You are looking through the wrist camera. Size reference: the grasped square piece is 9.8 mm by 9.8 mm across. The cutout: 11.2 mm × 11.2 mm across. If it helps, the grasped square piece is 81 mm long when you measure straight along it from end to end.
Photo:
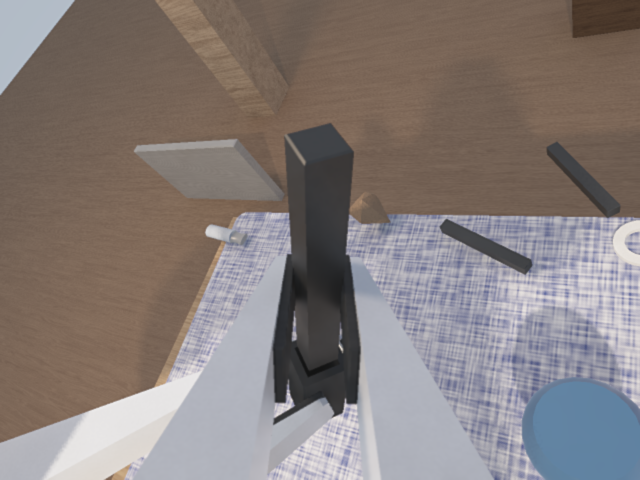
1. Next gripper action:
It's lined up and straight, so slide it straight in.
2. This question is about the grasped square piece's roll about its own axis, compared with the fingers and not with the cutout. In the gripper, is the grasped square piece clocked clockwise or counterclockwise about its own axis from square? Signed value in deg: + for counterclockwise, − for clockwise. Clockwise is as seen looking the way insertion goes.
25
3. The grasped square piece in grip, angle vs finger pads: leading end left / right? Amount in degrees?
0°
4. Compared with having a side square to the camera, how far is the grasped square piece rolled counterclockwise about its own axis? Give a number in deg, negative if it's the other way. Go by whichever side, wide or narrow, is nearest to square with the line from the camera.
24
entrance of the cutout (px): [316, 355]
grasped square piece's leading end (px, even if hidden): [317, 352]
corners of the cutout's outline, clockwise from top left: [294, 348], [325, 335], [340, 364], [307, 377]
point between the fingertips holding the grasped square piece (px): [317, 276]
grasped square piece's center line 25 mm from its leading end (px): [317, 308]
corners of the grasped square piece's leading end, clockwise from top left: [298, 345], [324, 335], [336, 358], [309, 369]
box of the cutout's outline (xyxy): [294, 335, 340, 377]
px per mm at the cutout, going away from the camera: 2.8
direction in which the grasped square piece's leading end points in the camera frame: [-0.01, 0.66, 0.75]
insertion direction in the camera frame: [-0.01, 0.66, 0.75]
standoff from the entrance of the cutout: 3 mm
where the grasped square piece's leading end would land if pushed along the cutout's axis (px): [317, 356]
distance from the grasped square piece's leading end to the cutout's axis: 0 mm
